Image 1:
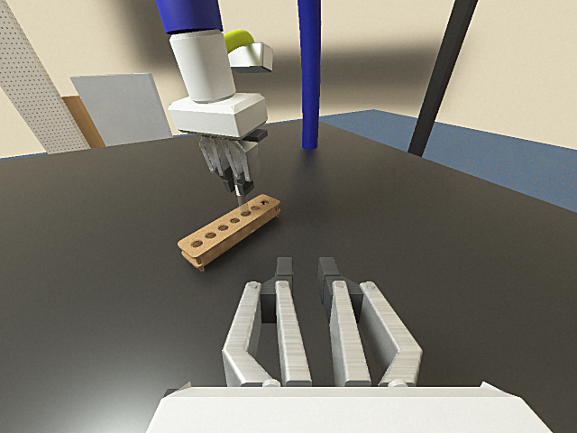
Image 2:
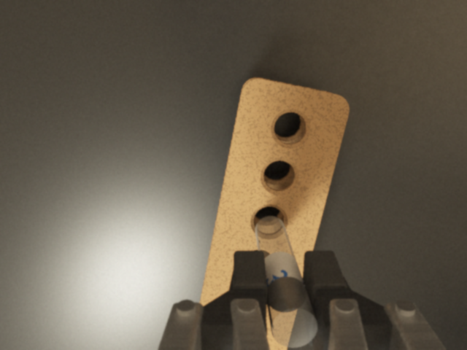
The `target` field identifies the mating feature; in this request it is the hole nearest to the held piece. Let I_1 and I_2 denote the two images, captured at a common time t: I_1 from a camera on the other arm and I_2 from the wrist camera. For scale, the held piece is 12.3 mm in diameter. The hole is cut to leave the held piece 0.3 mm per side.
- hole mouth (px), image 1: [245, 213]
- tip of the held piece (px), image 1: [244, 211]
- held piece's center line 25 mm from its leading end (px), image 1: [242, 197]
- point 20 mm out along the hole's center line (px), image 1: [243, 201]
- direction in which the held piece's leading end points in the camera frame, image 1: [0.03, 0.77, 0.64]
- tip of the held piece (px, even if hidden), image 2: [269, 229]
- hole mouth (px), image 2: [269, 222]
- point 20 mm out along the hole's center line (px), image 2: [272, 241]
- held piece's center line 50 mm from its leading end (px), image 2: [287, 301]
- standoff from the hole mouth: 3.8 mm
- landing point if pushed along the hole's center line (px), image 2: [269, 225]
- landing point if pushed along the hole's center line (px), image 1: [245, 214]

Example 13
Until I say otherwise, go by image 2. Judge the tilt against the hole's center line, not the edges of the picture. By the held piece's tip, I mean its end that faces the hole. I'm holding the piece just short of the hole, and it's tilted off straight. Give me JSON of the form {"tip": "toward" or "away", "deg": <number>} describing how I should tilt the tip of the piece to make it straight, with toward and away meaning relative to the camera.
{"tip": "away", "deg": 3}

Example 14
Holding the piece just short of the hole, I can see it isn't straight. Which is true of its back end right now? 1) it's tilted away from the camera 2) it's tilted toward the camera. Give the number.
1

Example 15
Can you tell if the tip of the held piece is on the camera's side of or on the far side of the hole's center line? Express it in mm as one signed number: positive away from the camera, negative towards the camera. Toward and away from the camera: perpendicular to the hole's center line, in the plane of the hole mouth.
1.6

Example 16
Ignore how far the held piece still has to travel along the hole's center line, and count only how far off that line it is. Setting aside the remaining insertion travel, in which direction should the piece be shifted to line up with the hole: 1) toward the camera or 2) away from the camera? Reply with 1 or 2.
1

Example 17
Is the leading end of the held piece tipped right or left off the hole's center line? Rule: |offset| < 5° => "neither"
neither

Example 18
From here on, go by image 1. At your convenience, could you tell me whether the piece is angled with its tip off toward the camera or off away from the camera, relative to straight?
Away
